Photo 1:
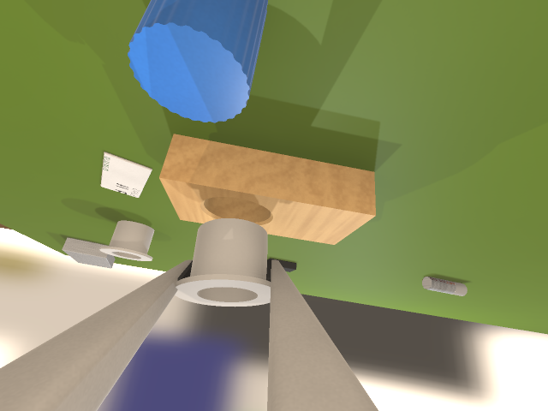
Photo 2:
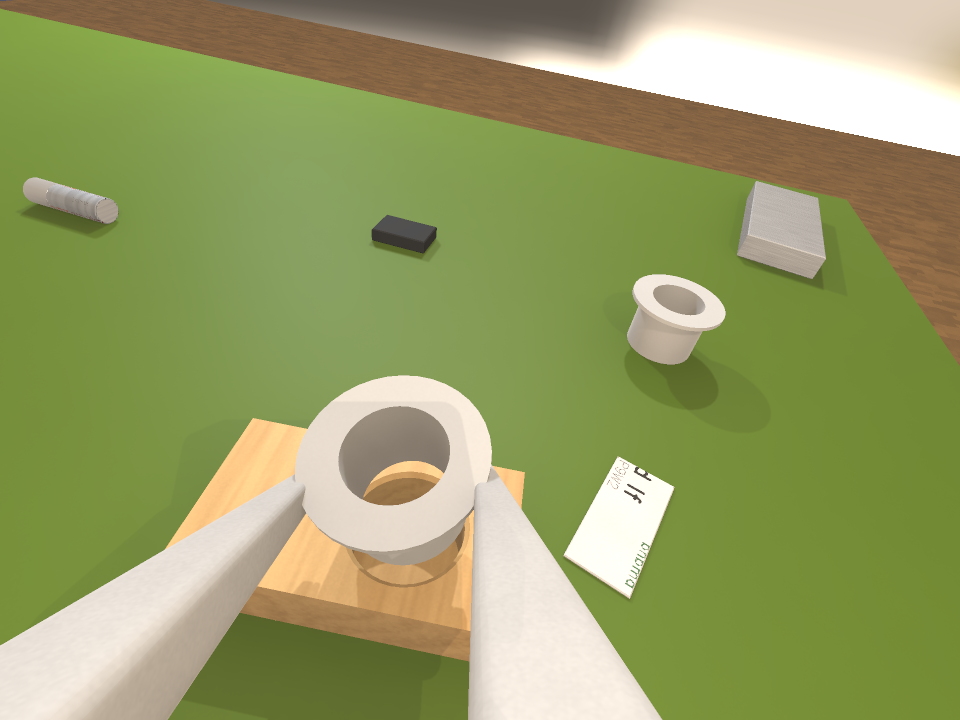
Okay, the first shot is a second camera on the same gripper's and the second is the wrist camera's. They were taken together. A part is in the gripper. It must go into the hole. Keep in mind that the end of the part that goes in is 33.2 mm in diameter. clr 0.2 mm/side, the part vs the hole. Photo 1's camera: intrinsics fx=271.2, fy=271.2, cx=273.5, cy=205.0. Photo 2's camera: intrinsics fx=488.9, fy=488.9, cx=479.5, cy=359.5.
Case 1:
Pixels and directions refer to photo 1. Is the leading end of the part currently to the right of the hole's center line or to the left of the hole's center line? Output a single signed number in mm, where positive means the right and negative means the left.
0.1
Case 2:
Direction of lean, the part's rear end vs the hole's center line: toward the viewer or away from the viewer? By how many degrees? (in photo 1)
toward, 10°
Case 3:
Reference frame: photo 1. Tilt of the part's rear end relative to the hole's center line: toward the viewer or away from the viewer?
toward
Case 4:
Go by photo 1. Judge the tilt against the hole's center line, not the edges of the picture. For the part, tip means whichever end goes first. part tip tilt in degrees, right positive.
-5
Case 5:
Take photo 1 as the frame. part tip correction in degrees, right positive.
5
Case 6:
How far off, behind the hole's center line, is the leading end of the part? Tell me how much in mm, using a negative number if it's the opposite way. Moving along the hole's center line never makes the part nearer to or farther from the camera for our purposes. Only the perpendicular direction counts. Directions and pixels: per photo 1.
-0.1
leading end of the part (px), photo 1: (233,235)
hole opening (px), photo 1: (237,213)
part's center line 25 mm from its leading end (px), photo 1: (228,287)
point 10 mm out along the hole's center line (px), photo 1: (233,232)
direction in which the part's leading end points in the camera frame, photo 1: [0.00, -0.85, 0.53]
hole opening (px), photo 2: (408,524)
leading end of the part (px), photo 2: (408,502)
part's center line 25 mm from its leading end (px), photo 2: (396,459)
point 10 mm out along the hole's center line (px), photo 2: (408,505)
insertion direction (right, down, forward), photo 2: [-0.12, 0.74, 0.67]
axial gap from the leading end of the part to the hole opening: 11.6 mm
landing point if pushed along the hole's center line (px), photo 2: (407,524)
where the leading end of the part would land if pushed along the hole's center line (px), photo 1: (237,213)
